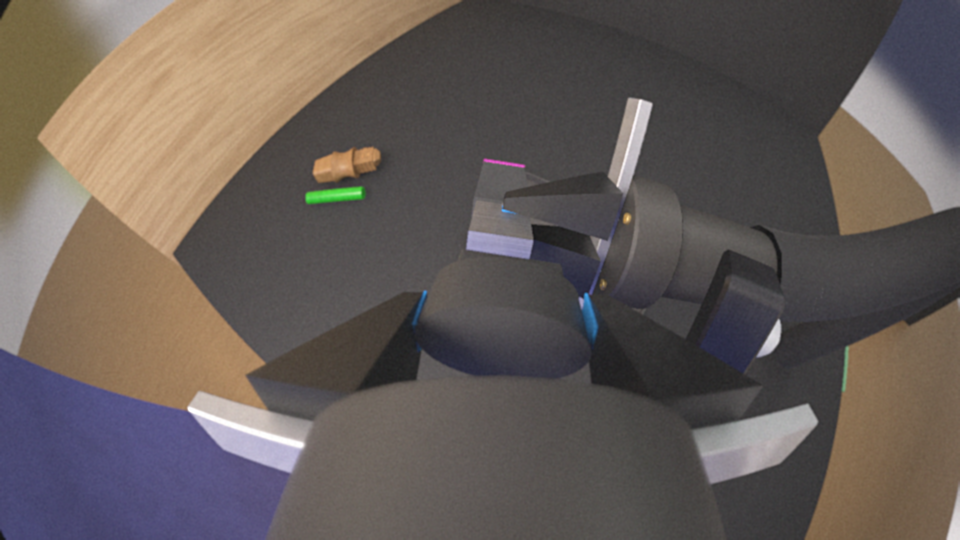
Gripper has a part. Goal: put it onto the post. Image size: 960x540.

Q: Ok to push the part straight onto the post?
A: No. Move the part 3 mm left and 1 mm farther from the camera. Then guide it straight on.
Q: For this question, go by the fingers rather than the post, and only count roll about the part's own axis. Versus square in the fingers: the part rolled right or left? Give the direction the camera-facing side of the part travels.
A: Right
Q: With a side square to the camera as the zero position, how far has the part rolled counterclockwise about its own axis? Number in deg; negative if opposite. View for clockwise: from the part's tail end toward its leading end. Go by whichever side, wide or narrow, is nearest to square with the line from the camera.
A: -6
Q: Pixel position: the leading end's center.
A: [508, 276]
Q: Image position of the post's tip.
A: [499, 244]
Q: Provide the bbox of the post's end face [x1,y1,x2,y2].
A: [466, 230, 533, 258]
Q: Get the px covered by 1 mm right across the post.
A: 2.6
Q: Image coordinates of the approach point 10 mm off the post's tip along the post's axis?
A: [498, 257]
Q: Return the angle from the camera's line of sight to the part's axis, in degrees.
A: 30
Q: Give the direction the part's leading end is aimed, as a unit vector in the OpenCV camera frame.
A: [0.09, -0.50, 0.86]
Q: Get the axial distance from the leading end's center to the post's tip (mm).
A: 25
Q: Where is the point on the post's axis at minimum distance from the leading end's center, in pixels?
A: [497, 279]
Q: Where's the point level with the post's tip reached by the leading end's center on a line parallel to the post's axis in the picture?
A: [508, 242]
